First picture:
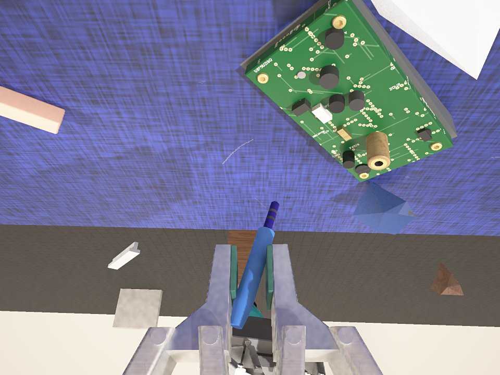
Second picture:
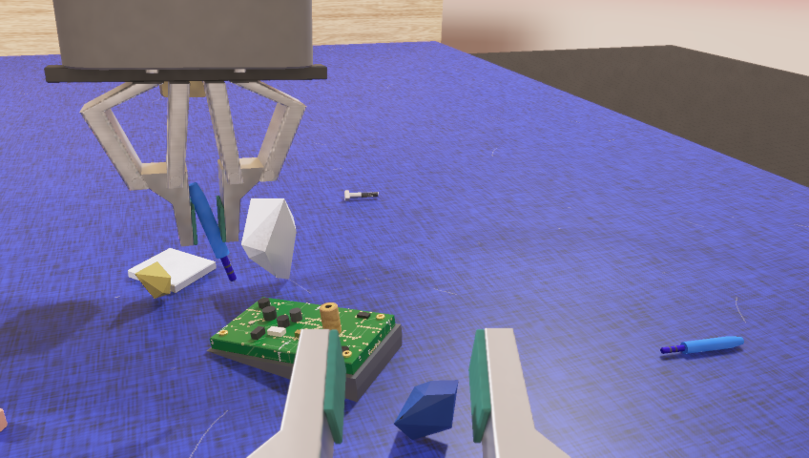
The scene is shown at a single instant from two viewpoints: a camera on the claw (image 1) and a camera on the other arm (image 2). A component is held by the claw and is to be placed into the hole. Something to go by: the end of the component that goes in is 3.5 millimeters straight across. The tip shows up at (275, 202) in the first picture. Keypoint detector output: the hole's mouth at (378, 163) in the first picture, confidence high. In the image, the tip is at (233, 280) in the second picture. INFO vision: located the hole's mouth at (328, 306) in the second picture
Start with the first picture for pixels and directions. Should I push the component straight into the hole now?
No. Swing the component's rear end 9° to the right and 2° away from the viewer, pivoting on its tip. Move the component 42.3 mm to the right and 7.1 mm away from the viewer. Then push it straight in.
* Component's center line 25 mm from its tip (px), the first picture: (258, 256)
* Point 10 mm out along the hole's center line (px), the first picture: (380, 181)
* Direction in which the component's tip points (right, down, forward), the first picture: [0.29, -0.76, 0.58]
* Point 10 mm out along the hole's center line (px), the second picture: (325, 289)
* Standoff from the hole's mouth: 27.1 mm
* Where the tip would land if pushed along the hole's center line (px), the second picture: (244, 328)
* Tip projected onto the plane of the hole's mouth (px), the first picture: (281, 153)
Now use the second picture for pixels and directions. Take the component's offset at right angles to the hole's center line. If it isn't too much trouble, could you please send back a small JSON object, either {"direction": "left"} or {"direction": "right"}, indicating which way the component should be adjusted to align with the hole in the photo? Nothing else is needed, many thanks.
{"direction": "right"}
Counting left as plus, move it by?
-42.7 mm
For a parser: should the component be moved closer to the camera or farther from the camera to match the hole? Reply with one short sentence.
It should be moved farther from the camera.
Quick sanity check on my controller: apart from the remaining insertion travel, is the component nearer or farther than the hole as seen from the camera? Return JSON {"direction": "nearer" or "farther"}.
{"direction": "nearer"}
